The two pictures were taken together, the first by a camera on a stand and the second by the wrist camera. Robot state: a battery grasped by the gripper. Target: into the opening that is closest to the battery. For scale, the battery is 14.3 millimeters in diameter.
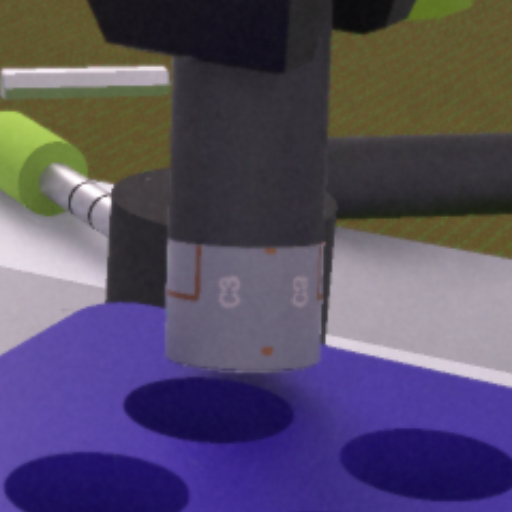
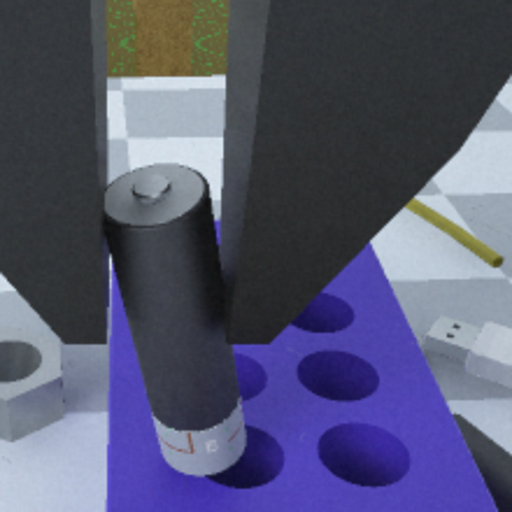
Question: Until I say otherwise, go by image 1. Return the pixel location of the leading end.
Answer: [241, 361]

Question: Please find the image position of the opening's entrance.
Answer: [208, 409]

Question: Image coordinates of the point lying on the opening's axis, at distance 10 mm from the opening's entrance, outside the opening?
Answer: [215, 305]

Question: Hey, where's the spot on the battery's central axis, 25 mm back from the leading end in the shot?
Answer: [250, 90]

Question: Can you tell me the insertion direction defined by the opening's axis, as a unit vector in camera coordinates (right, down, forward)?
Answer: [-0.04, 0.94, 0.33]

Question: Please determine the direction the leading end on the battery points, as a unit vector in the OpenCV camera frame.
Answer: [-0.02, 0.99, 0.12]

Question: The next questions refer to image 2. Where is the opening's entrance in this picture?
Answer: [238, 454]

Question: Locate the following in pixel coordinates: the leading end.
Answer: [203, 442]

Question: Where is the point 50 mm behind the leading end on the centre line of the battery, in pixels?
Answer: [152, 193]

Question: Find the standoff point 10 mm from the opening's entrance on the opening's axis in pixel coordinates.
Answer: [243, 410]

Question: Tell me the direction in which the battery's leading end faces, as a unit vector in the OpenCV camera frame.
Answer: [0.18, 0.70, 0.69]

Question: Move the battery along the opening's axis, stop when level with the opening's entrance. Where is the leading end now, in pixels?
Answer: [202, 454]

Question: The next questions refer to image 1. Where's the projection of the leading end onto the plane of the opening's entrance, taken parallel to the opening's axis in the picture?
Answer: [239, 389]

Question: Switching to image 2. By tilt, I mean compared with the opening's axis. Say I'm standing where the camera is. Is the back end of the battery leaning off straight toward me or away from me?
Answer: Toward

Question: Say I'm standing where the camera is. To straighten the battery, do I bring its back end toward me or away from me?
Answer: Away

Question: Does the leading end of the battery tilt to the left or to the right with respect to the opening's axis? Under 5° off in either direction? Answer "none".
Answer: Right

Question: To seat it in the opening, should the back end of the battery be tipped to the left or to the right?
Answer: right
